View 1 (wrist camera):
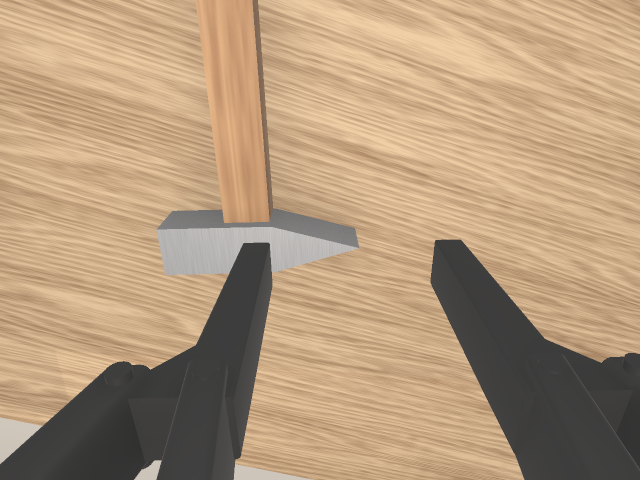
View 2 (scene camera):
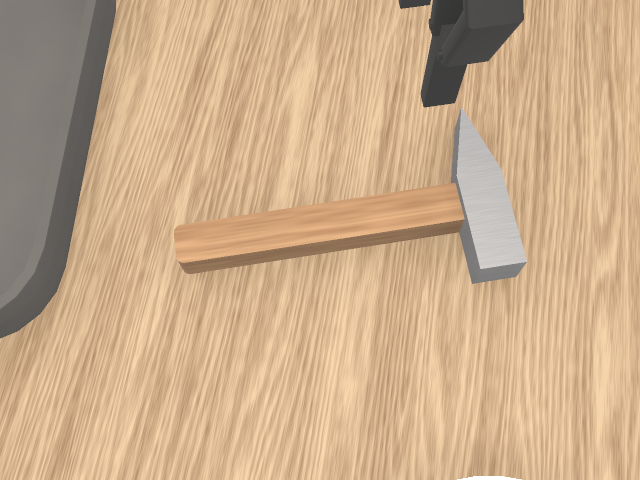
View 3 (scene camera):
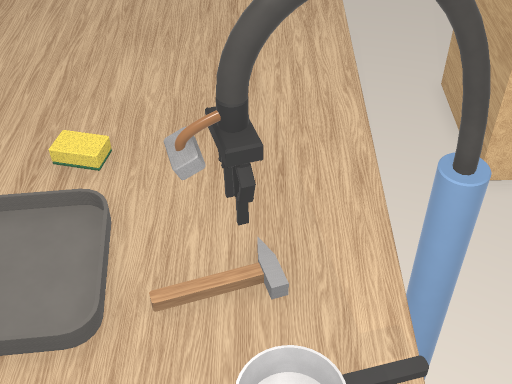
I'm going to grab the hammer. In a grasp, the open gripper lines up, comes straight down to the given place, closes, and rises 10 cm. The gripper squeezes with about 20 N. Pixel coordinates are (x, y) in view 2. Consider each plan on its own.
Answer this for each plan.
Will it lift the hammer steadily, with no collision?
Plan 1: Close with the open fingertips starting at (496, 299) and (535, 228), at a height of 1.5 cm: No.
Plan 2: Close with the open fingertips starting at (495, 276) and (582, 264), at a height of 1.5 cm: No.
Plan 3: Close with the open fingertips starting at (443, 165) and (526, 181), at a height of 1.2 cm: Yes.
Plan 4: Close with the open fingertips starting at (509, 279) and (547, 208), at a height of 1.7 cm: No.
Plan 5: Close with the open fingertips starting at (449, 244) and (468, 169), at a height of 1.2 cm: No.
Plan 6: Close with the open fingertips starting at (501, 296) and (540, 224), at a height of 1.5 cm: No.
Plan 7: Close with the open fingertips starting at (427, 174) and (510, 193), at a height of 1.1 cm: Yes.
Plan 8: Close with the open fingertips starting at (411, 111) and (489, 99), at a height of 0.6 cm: No.
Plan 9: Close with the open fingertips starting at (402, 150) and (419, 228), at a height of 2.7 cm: No.
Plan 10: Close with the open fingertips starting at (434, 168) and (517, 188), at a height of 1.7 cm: Yes.
